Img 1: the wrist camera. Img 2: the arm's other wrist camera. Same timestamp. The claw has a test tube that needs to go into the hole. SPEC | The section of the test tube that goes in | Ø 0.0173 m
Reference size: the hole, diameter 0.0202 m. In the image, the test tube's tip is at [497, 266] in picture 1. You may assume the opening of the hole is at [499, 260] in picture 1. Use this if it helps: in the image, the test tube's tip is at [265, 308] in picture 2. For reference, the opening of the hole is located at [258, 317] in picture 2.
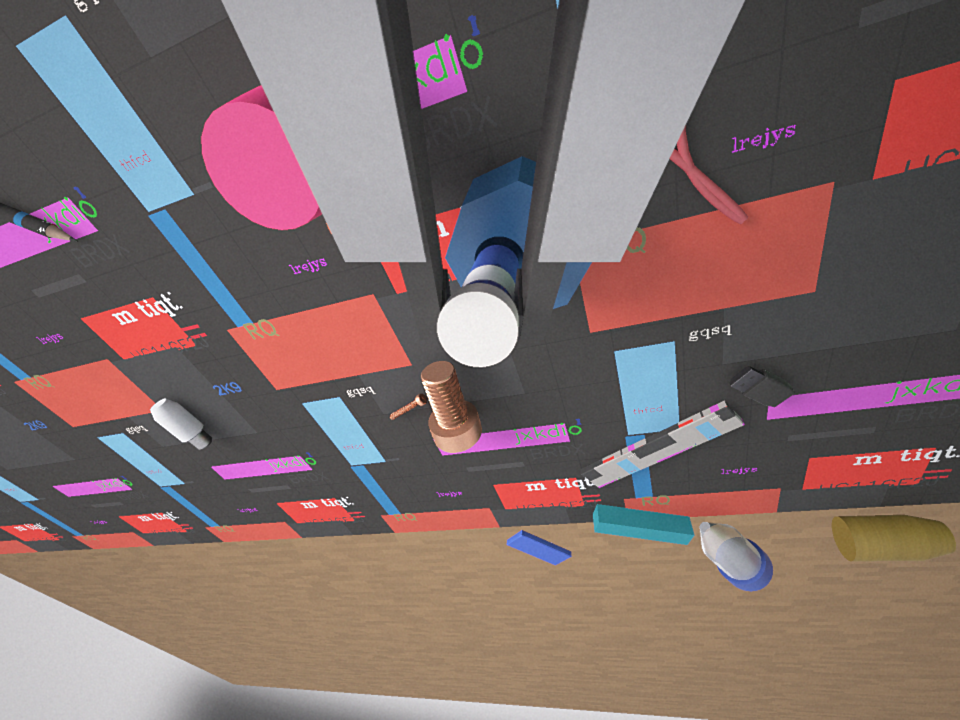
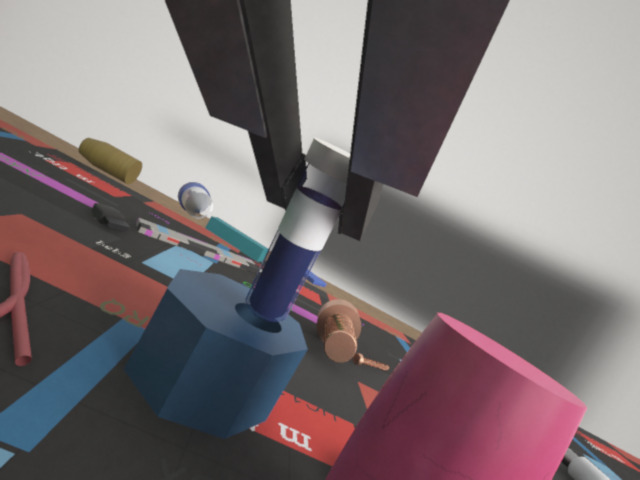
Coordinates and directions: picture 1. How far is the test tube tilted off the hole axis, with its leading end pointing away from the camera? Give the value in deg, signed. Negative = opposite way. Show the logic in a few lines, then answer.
If it were straight, the test tube would be seen about 28° from end-on
It's seen about 15° from end-on
Its back end leans 28 - 15 = 13° closer to the camera, so its leading end points farther from the camera
=> +13

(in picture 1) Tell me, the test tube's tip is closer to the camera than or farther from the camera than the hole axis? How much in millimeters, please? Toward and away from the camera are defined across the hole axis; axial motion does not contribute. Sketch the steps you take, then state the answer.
Picture 1: leading end at [497, 266], hole at [499, 260]
Picture 2: leading end at [265, 308], hole at [258, 317]
Let g be the gap along the axis, d the offset away from picture 1's camera, and s the offset to the right in picture 1
s ≈ -0.4 mm
In picture 1 it looks 2.6 mm out along the axis: 0.45 g + 0.89 d = 2.6
In picture 2 it looks 4.1 mm out along the axis: 0.94 g + 0.32 d + 0.12 s = 4.1
Solving: g = 4.1 mm, d = 0.8 mm
=> 0.8 mm farther

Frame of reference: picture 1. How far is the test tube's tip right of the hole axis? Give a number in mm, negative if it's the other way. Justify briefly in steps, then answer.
Leading end at [497, 266], hole at [499, 260]
Gap along the axis ≈ 4.2 mm
Pushed straight in, it lands at [498, 261]
Its miss has a component of 1.1 px left
Scale that way ≈ 2.5 px/mm
Offset = 1.1 / 2.5 = 0.4 mm
=> -0.4
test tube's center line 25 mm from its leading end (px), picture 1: [491, 285]
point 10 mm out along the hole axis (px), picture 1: [497, 272]
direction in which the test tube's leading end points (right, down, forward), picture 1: [0.12, -0.45, 0.89]
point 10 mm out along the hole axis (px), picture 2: [271, 295]
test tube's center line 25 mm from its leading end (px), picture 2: [292, 254]
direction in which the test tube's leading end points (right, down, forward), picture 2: [-0.43, 0.85, 0.30]
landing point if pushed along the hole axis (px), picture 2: [260, 317]

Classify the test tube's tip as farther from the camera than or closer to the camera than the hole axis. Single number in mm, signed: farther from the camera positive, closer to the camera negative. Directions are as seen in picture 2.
+0.6

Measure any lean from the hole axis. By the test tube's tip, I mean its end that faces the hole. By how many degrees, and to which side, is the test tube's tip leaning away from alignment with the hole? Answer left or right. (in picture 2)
3 degrees, right

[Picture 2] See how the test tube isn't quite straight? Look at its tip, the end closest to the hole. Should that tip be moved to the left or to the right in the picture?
Left
